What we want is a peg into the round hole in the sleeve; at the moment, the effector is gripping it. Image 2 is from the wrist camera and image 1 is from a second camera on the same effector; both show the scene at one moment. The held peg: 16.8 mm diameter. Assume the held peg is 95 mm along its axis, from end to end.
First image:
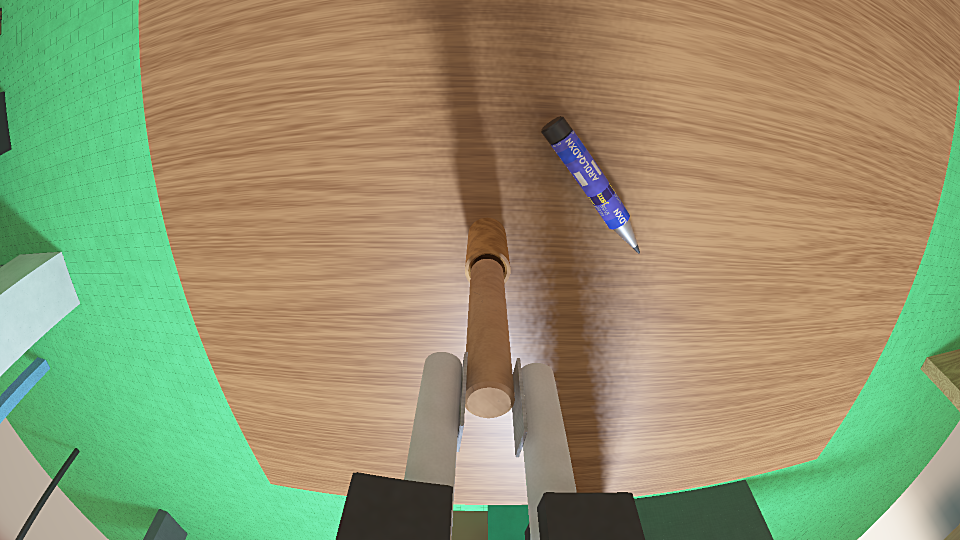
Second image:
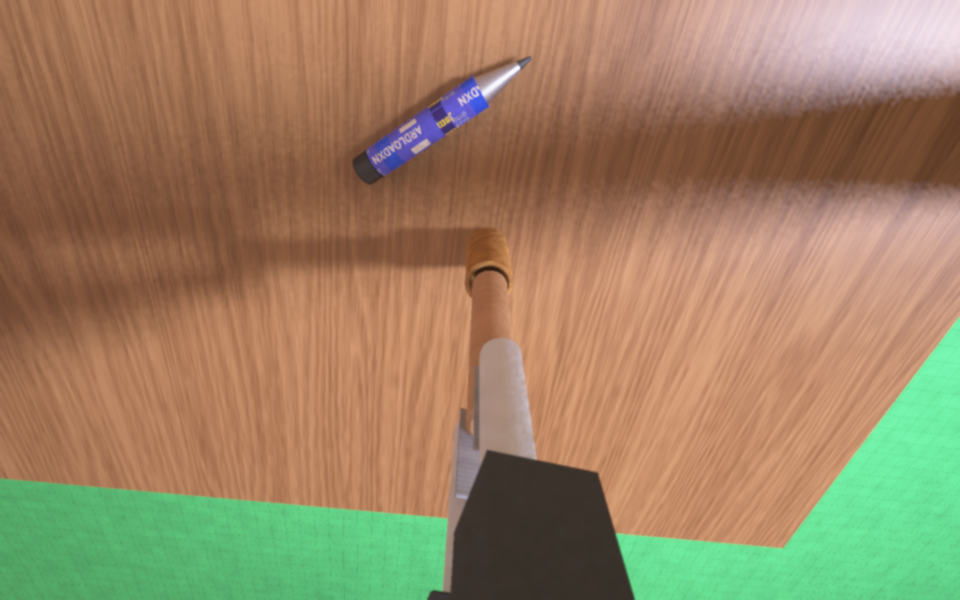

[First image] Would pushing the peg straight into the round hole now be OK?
Yes. It's lined up and straight, so push it straight in.
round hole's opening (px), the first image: (487, 270)
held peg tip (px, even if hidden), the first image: (486, 272)
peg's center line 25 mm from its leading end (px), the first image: (487, 296)
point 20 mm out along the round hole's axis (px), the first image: (488, 289)
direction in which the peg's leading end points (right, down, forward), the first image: [0.00, -0.46, 0.89]
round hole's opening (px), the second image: (488, 283)
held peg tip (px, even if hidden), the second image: (489, 285)
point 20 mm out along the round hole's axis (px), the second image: (489, 302)
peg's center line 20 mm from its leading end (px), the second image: (490, 305)
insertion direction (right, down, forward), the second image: [0.00, -0.47, 0.88]
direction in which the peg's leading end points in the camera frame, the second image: [0.01, -0.47, 0.88]
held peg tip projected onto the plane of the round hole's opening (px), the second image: (489, 284)
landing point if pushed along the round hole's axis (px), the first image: (486, 271)
